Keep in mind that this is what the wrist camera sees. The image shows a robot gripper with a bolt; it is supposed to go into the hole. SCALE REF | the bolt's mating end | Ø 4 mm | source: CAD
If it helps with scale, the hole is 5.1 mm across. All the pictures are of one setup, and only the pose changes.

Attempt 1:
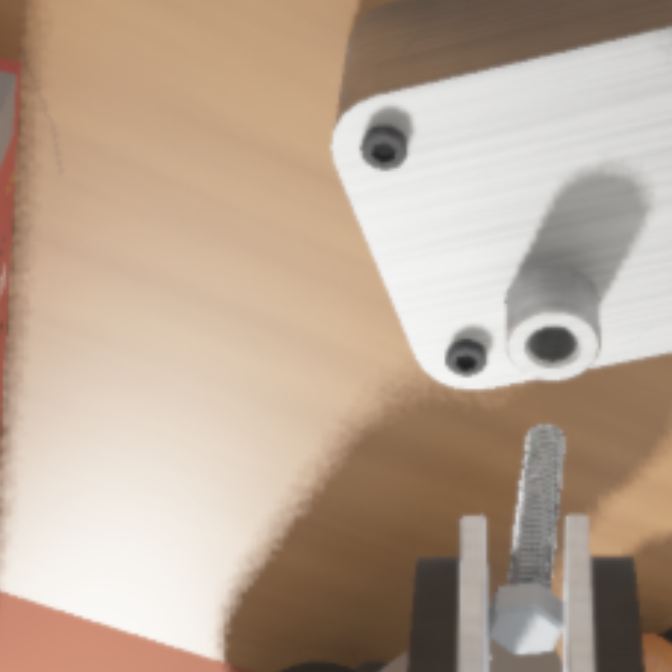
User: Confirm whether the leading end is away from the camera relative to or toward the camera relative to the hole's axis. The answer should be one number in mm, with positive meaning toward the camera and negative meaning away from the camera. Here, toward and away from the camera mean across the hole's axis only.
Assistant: -1
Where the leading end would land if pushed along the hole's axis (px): [544, 356]

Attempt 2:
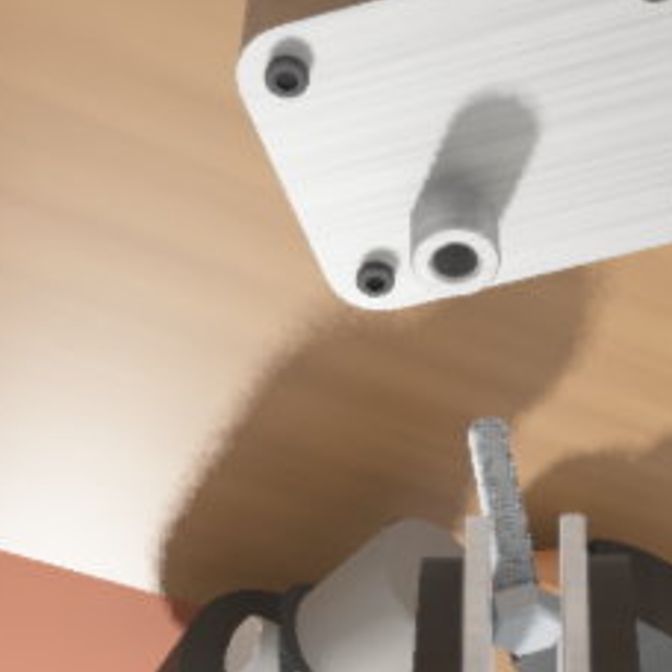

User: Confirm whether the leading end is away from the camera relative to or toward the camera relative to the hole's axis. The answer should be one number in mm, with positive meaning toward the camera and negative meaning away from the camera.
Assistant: 0
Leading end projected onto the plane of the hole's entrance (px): [477, 261]

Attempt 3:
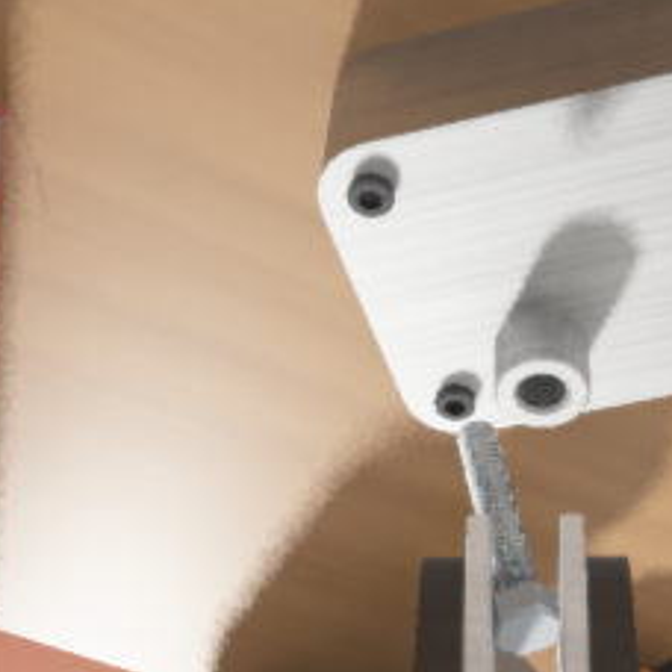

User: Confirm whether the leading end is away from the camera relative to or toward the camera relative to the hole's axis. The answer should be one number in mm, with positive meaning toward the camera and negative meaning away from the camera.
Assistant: 2
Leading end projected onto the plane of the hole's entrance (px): [477, 380]

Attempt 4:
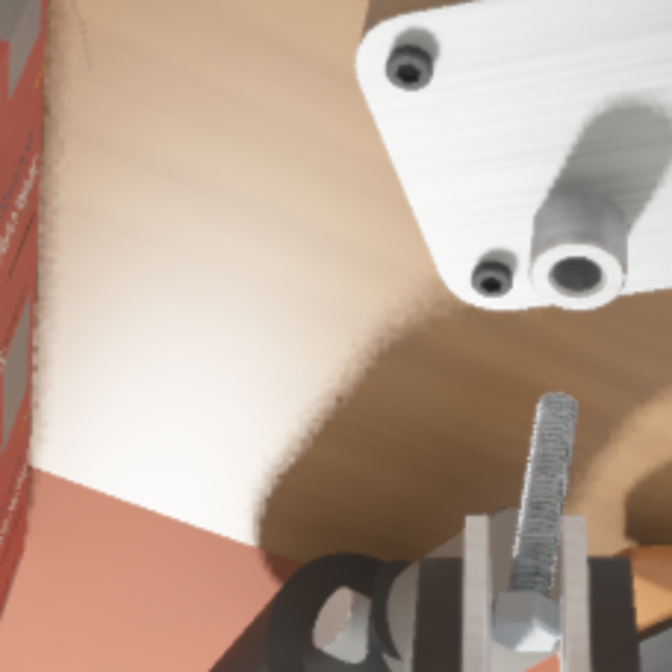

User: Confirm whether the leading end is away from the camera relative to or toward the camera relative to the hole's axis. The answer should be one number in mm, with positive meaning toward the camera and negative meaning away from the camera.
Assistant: -3
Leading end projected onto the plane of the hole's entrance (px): [566, 294]

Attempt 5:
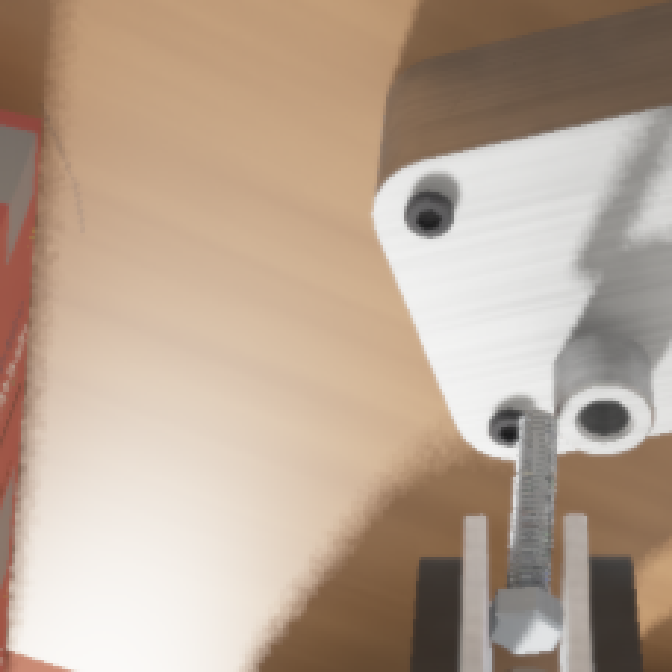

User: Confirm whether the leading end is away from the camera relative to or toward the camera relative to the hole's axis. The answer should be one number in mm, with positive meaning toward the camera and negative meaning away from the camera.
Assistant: 1
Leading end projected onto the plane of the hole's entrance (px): [539, 418]

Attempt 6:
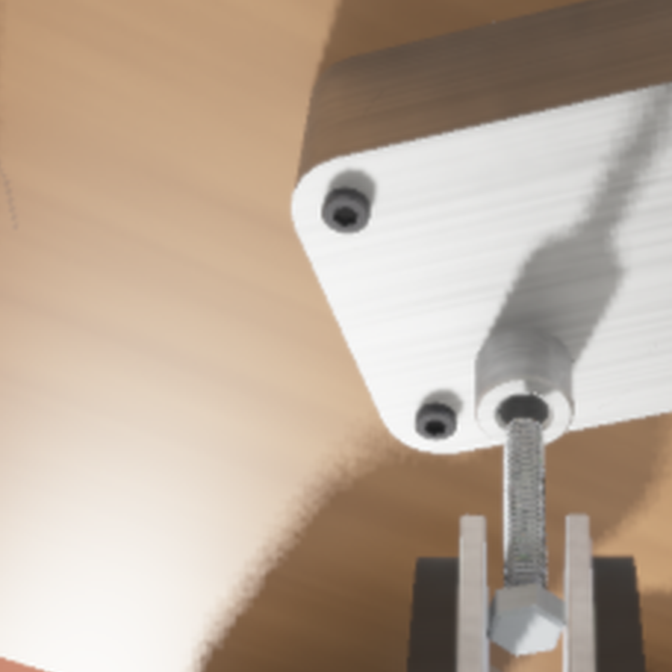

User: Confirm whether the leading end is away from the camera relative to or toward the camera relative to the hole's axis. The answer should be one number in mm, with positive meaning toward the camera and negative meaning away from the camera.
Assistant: 0
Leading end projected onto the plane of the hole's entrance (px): [524, 414]

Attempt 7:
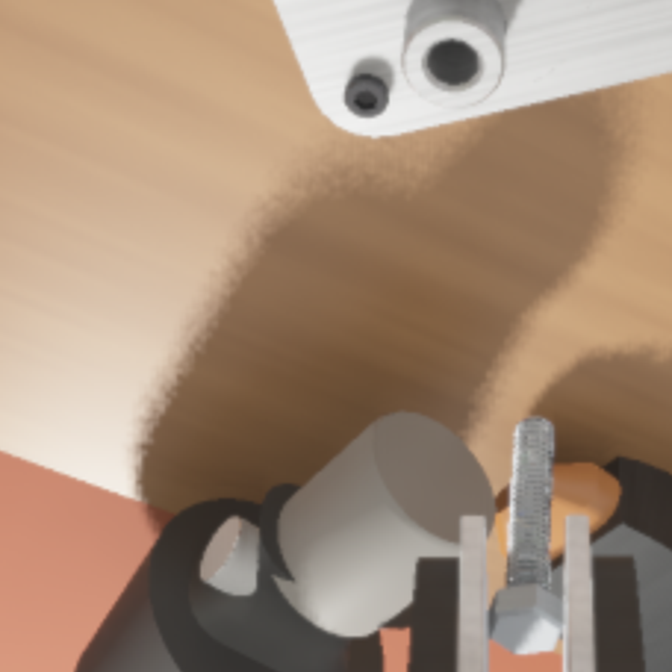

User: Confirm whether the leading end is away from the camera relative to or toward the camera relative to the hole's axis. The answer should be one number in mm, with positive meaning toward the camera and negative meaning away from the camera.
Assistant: -28
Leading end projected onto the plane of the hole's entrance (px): [534, 297]

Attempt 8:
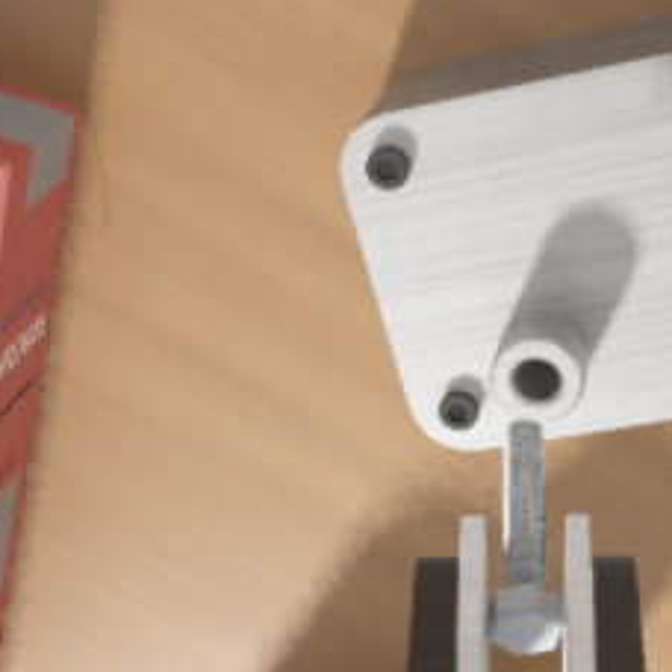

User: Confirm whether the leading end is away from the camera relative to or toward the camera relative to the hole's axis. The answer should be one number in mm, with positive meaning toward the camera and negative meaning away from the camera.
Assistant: 0
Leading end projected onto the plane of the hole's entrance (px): [536, 383]
